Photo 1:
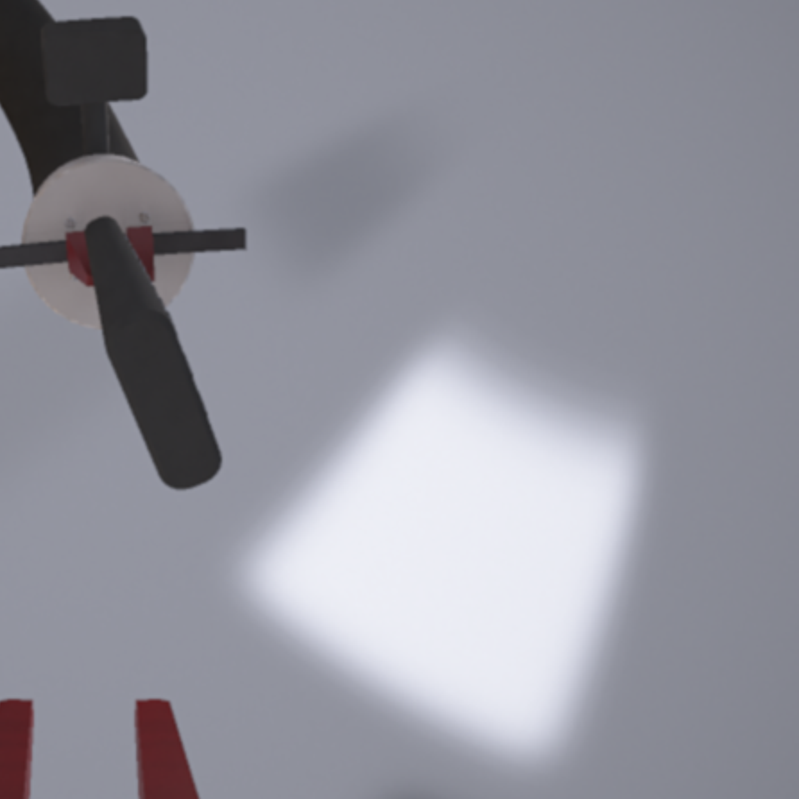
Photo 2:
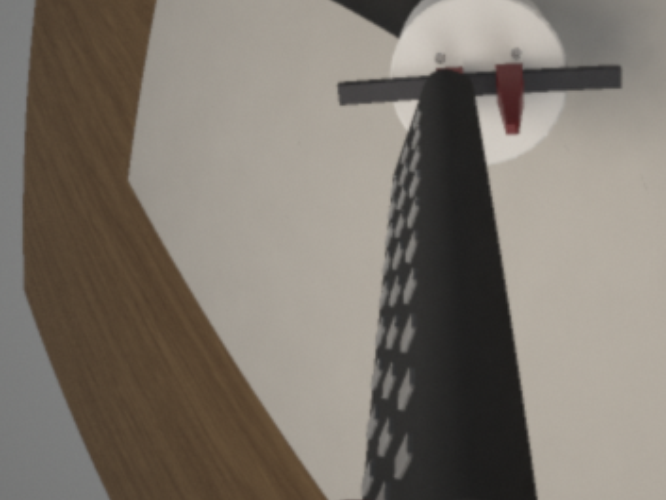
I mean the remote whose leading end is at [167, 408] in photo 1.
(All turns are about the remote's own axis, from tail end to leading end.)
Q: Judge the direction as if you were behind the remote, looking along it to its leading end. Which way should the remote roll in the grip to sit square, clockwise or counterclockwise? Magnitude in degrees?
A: counterclockwise, 18°

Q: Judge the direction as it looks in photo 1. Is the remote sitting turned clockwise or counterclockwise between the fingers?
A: counterclockwise

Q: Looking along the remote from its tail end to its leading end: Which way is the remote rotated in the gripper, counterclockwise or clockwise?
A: clockwise

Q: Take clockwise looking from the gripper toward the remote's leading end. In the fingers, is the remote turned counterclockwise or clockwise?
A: clockwise
